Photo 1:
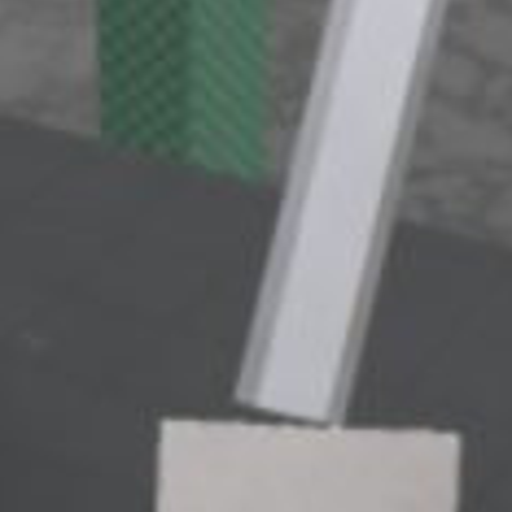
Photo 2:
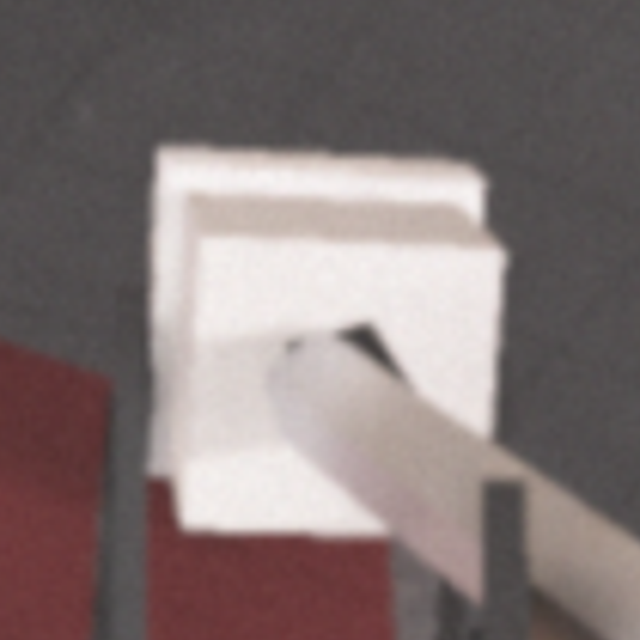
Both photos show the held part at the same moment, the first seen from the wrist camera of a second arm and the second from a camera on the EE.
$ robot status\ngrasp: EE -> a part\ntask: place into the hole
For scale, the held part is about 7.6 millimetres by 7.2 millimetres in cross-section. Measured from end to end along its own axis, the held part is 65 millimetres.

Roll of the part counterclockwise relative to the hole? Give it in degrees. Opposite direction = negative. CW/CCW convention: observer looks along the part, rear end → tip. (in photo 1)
21

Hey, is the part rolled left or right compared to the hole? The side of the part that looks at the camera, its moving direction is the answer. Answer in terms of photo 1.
right
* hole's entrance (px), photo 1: (310, 427)
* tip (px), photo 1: (288, 414)
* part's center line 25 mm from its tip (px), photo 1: (376, 59)
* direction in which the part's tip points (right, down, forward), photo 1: [-0.24, 0.97, -0.01]
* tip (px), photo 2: (320, 389)
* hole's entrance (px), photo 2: (343, 388)
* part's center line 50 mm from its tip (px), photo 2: (616, 610)
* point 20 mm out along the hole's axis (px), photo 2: (378, 463)
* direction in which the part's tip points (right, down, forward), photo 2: [-0.35, -0.12, 0.93]
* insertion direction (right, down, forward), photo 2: [-0.16, -0.11, 0.98]
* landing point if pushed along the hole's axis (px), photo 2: (319, 386)
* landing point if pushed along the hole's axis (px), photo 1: (287, 426)

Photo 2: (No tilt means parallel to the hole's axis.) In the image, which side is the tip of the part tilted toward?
Left

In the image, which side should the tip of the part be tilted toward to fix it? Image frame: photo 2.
Right

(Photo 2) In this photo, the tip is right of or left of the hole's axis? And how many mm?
left, 1.5 mm
